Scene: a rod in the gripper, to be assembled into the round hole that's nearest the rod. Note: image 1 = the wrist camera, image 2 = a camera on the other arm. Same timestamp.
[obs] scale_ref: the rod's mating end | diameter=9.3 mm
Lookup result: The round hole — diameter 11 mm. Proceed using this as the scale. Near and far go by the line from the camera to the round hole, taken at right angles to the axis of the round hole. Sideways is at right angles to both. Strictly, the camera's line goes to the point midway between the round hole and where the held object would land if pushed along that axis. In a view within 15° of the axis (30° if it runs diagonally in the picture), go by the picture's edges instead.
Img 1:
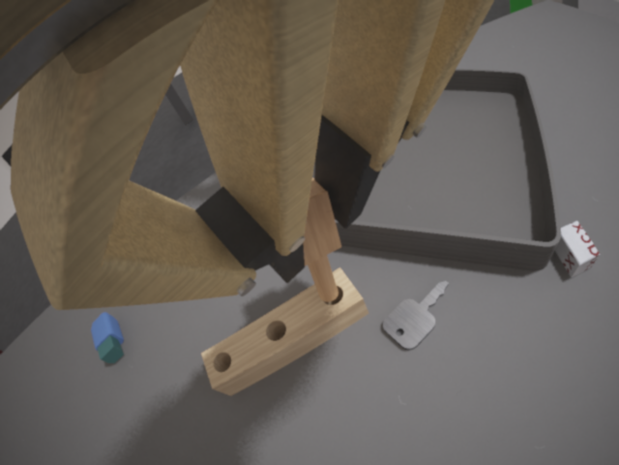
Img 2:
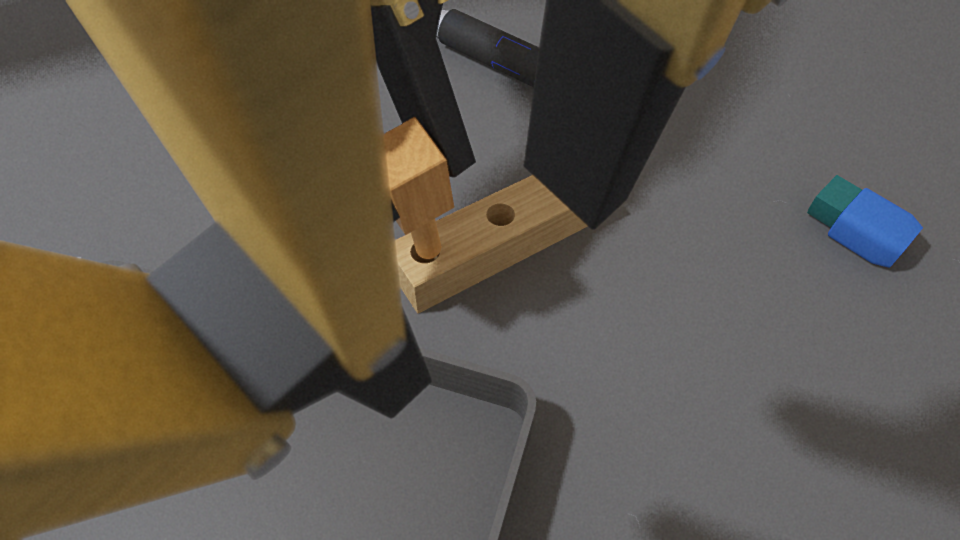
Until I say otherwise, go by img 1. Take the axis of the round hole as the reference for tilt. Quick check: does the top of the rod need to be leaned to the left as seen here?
Yes.
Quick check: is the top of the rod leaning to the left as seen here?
No.
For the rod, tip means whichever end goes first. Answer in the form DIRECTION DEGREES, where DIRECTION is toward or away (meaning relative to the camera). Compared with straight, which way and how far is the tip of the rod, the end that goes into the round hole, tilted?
toward 7
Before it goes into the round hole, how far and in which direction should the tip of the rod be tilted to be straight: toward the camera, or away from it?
7° away from the camera
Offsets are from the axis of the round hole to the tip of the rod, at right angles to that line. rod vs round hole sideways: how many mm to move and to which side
1.3 mm, right
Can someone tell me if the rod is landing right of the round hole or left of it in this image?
It's landing left of it.
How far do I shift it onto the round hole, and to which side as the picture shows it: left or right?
1.3 mm to the right
